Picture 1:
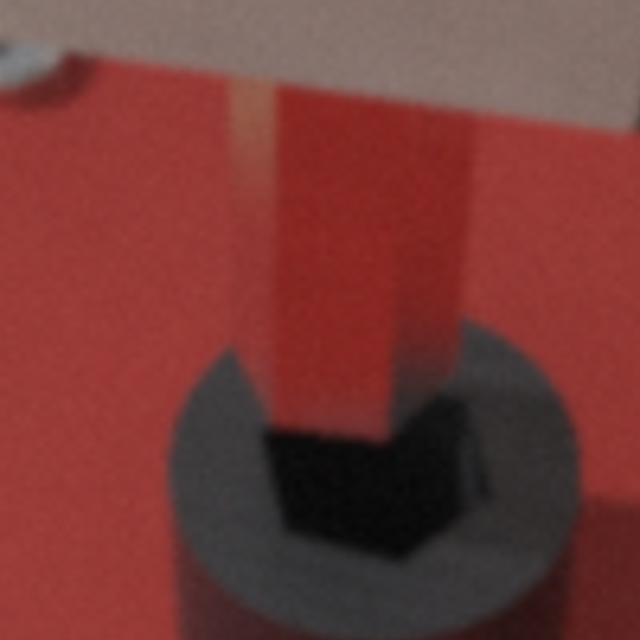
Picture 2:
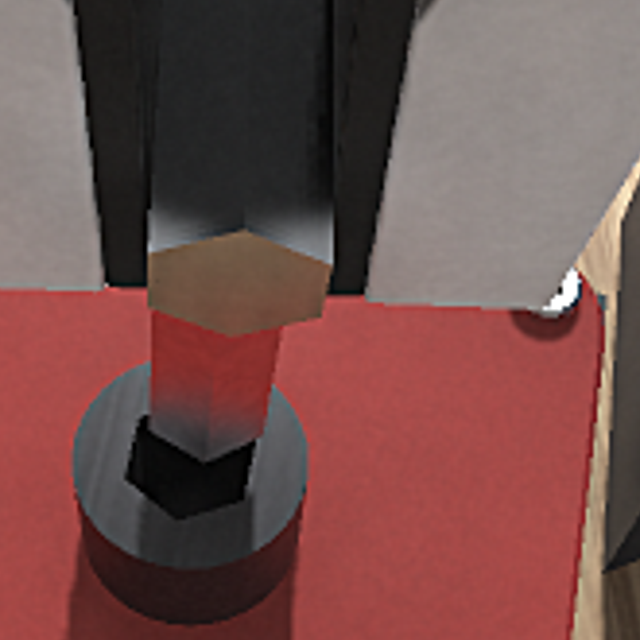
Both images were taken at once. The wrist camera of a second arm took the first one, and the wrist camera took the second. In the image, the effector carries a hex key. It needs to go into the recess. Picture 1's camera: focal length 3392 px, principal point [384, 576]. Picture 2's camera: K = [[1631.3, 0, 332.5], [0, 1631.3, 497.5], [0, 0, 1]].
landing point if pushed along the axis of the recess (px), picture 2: [206, 440]
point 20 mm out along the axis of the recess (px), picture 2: [190, 306]
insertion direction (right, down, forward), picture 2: [-0.08, 0.41, 0.91]
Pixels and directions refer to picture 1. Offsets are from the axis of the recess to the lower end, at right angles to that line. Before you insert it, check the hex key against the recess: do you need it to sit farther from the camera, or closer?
Closer
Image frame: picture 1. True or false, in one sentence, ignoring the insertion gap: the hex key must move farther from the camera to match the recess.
False, it must not move farther from the camera.
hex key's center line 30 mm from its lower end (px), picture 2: [235, 132]
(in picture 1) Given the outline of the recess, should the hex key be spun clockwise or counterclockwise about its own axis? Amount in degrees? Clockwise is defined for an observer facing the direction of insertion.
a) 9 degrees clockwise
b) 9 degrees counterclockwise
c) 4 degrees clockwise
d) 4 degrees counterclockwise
a
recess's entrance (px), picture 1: [375, 464]
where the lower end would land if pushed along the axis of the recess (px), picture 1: [342, 438]
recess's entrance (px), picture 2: [191, 458]
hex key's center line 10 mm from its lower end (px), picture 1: [350, 183]
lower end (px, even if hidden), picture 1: [343, 362]
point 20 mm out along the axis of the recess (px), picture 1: [384, 122]
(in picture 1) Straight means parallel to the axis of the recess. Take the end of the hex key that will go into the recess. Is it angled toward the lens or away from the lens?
Toward the lens
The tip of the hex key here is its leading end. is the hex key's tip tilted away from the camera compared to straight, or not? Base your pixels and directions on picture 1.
no
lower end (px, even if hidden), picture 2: [206, 407]
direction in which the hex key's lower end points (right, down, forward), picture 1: [-0.03, 0.57, 0.82]
